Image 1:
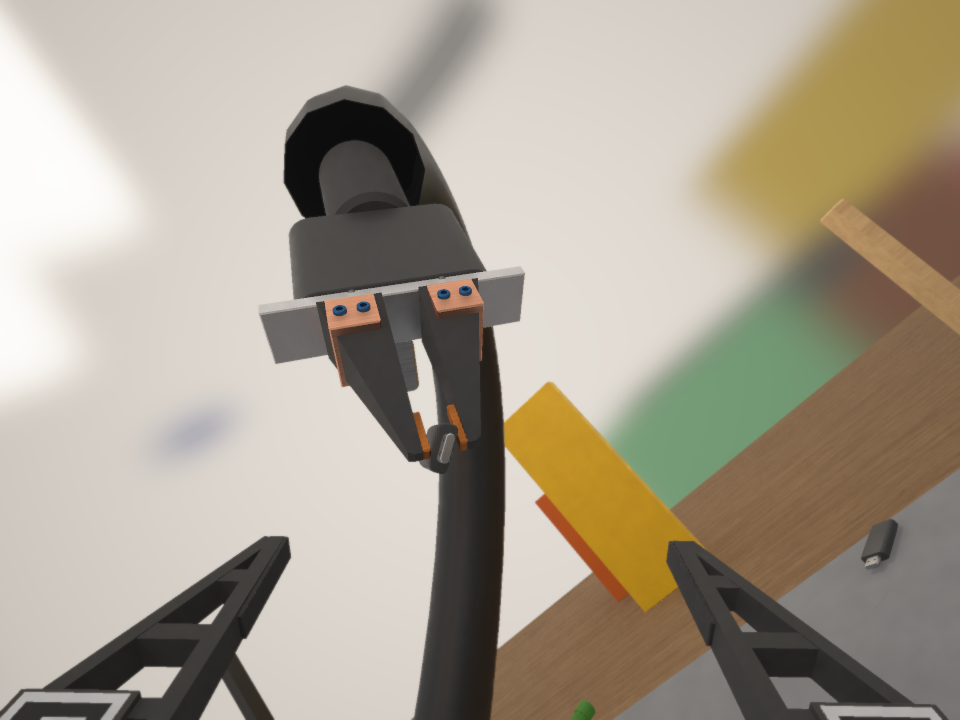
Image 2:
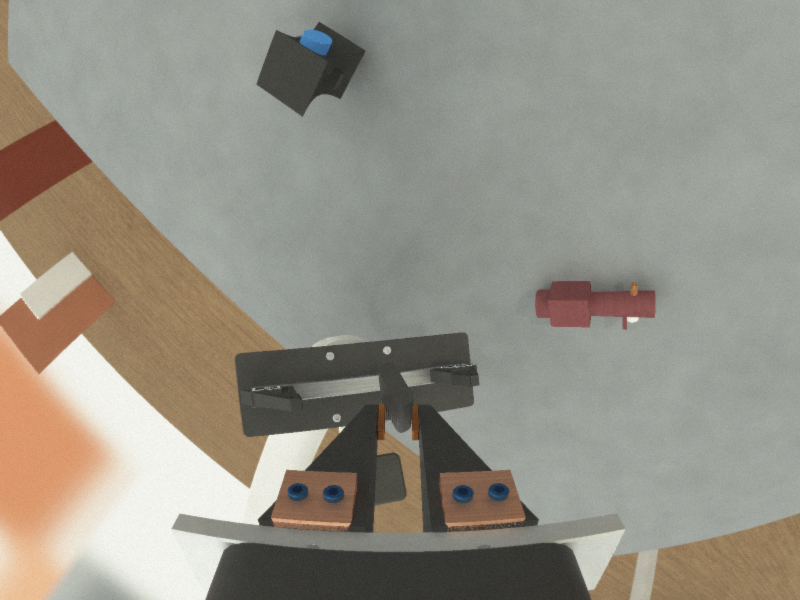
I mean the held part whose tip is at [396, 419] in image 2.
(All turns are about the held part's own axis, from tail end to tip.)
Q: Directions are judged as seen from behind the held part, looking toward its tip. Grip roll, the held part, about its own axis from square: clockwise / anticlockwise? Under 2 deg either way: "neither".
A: Anticlockwise
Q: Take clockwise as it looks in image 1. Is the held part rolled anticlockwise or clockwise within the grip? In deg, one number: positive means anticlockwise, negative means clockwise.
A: -28
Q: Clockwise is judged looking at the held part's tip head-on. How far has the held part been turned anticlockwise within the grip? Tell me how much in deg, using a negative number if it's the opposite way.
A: -28
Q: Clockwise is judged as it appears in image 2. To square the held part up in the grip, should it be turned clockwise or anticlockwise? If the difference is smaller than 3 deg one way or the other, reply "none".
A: Clockwise
